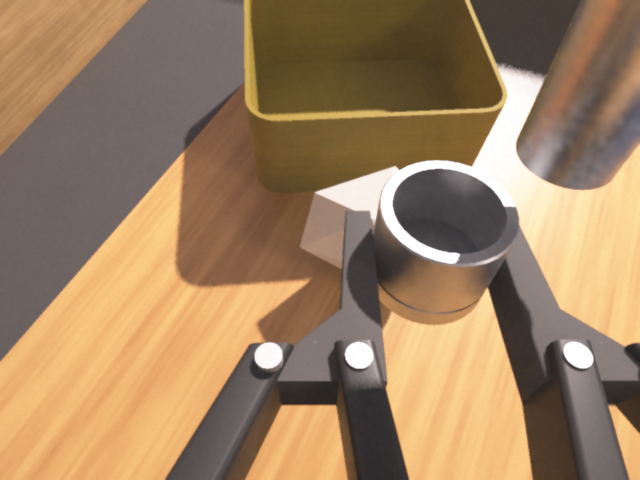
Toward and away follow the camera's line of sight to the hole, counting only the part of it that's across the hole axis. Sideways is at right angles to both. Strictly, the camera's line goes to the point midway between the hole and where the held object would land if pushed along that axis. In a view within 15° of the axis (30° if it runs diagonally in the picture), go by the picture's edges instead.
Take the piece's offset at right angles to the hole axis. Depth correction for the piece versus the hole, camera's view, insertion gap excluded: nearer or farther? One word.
nearer

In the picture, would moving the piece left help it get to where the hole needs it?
Yes

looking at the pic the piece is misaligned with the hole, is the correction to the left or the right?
to the left

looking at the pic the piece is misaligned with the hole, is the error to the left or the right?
to the right
